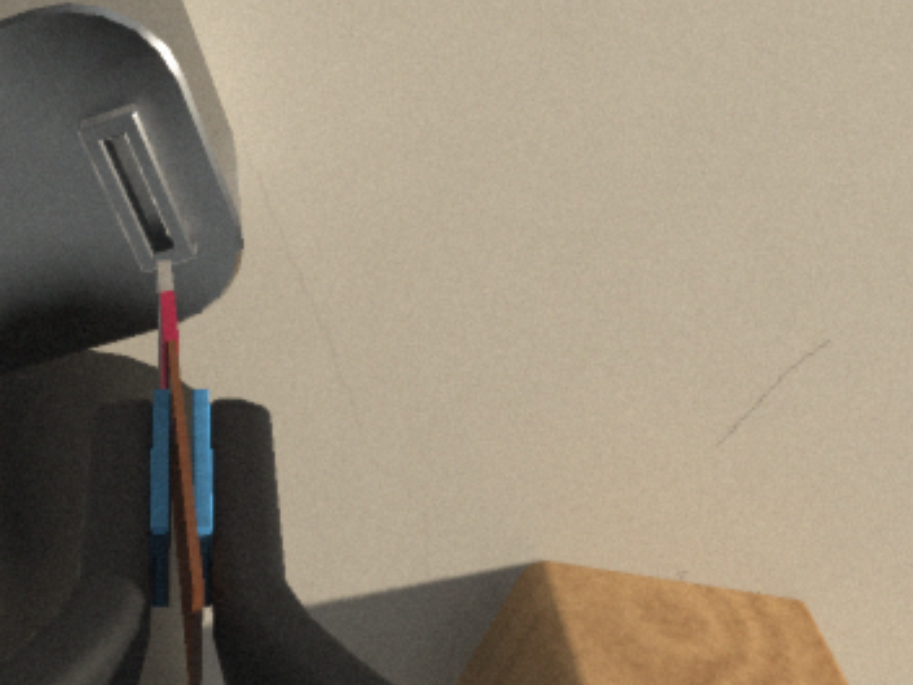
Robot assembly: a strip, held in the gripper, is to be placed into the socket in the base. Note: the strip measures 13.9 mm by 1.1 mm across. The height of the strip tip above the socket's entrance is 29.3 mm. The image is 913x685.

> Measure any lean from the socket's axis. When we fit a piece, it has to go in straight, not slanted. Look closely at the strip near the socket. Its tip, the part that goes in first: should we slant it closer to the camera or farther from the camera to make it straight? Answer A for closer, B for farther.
B
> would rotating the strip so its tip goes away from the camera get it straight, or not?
yes
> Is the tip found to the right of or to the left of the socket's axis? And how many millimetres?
3 mm right
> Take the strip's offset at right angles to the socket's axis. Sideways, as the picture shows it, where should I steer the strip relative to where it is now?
Further left
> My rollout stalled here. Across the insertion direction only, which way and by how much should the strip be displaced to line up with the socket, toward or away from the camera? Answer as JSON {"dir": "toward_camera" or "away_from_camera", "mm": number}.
{"dir": "away_from_camera", "mm": 5}
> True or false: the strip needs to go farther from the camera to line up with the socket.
True
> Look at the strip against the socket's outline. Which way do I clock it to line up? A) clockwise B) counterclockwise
B
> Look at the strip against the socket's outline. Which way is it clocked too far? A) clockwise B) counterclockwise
A
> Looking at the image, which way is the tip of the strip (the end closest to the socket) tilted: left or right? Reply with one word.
left
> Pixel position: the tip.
(164, 325)
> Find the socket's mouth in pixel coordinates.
(139, 197)
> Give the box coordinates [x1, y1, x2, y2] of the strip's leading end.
[157, 260, 171, 385]
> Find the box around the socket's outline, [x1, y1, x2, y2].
[102, 135, 173, 255]
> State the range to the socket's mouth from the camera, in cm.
12.8 cm
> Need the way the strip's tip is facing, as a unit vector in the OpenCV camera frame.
[-0.08, -0.63, 0.77]
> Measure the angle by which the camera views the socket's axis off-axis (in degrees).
31
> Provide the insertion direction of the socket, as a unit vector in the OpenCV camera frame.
[0.00, -0.60, 0.80]
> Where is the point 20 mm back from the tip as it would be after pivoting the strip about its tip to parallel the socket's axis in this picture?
(161, 494)
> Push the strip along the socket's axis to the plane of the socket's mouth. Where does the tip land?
(167, 157)
